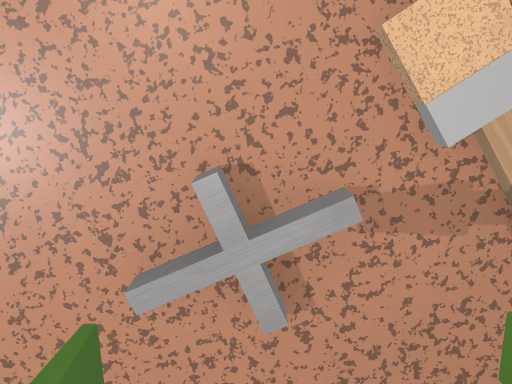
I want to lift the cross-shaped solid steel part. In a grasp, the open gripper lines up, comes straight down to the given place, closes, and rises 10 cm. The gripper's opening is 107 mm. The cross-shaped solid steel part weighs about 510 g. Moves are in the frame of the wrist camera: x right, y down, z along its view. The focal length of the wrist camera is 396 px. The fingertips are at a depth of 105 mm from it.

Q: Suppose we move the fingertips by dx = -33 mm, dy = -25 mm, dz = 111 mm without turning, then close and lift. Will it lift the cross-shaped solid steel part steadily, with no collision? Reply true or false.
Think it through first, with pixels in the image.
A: Open fingertips: [121, 226] and [317, 221]
Their height above the table: 8 mm
Way in: a finger hits the cross-shaped solid steel part at [329, 234].
Answer: false
